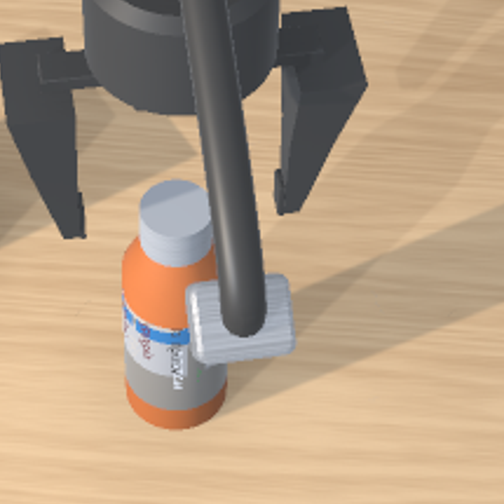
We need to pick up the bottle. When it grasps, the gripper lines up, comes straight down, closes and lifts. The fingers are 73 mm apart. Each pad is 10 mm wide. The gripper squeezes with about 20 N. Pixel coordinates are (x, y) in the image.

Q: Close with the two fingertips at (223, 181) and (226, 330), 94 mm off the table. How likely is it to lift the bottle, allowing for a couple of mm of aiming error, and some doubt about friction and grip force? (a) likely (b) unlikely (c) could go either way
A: b
